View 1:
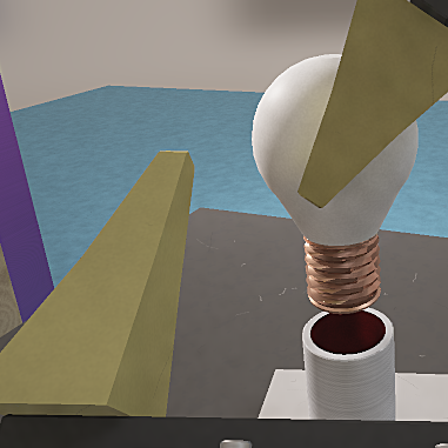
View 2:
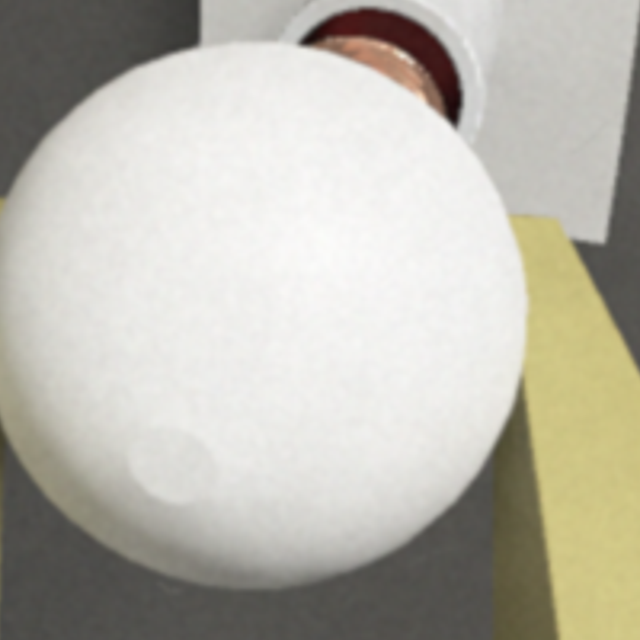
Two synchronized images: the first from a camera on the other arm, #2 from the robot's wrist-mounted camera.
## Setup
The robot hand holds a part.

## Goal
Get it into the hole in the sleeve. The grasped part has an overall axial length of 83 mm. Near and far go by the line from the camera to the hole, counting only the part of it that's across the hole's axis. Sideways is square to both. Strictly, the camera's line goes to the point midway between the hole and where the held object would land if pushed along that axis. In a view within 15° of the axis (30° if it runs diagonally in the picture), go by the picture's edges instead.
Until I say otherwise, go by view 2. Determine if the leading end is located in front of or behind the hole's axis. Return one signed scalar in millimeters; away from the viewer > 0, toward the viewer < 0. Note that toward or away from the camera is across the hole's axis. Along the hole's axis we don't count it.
-0.5

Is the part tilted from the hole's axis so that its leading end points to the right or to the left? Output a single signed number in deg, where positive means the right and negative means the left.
0.1

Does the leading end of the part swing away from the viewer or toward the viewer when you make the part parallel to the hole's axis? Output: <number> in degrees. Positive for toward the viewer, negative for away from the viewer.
-0.1
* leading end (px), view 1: (344, 294)
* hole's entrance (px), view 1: (348, 330)
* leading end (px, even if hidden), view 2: (355, 124)
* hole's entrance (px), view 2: (372, 95)
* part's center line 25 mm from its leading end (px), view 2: (319, 191)
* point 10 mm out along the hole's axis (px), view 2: (361, 117)
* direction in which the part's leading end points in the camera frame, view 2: [0.22, -0.40, 0.89]
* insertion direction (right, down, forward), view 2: [0.21, -0.40, 0.89]
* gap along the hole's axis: 14.8 mm
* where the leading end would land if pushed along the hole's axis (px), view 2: (372, 92)
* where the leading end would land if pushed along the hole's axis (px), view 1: (346, 330)
